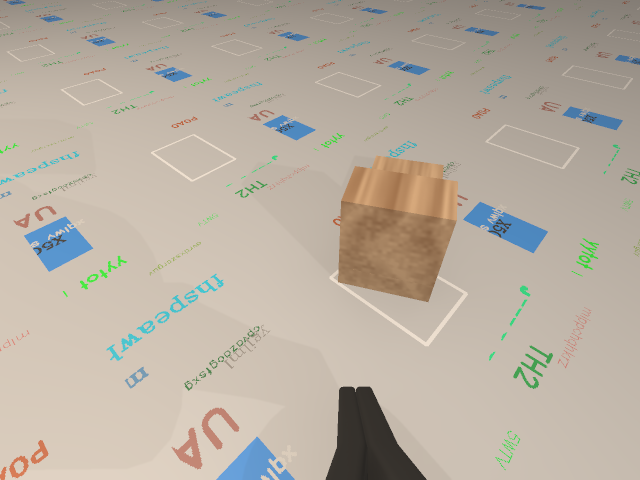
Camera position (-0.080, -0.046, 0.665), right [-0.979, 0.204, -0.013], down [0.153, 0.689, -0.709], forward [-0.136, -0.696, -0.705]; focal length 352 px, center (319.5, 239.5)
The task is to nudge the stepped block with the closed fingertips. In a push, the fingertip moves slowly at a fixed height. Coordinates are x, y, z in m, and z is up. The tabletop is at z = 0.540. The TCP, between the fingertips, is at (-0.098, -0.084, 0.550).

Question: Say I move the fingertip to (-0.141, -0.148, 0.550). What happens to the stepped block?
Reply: It slides, and turns counterclockwise by about 15° (seen from above).

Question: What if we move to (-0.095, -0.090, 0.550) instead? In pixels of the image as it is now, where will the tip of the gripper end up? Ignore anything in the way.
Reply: (343, 392)

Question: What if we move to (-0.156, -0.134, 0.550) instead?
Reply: (455, 262)
